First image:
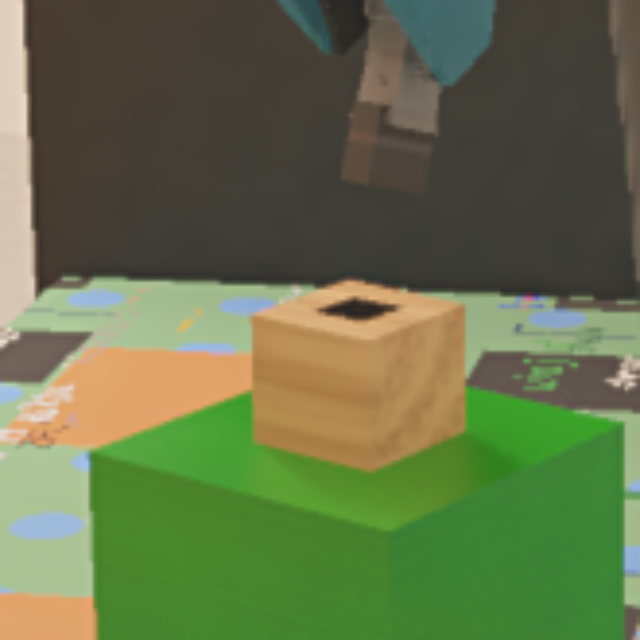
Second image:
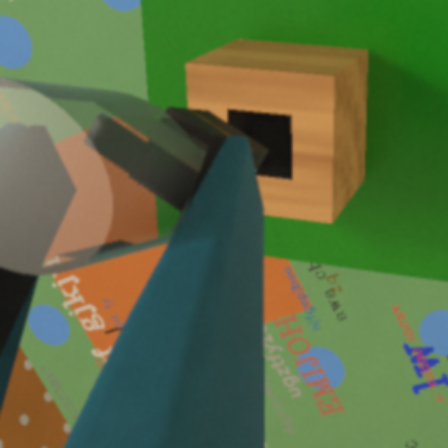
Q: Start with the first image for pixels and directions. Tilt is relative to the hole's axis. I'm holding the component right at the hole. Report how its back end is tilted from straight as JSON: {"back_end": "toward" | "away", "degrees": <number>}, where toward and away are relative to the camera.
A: {"back_end": "away", "degrees": 13}
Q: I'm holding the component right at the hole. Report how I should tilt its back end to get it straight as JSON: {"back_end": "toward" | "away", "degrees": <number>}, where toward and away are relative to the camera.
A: {"back_end": "toward", "degrees": 13}
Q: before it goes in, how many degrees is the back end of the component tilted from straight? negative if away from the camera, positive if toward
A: -13°
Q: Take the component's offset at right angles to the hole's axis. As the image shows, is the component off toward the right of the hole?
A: Yes
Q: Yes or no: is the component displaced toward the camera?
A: No
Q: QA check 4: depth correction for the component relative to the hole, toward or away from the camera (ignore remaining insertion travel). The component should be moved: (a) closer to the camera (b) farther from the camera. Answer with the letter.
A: a
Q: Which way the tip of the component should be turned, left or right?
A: It should be turned to the right.
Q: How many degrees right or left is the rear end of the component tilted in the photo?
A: 11° right.
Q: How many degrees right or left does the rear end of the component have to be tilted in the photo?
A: 11° left.
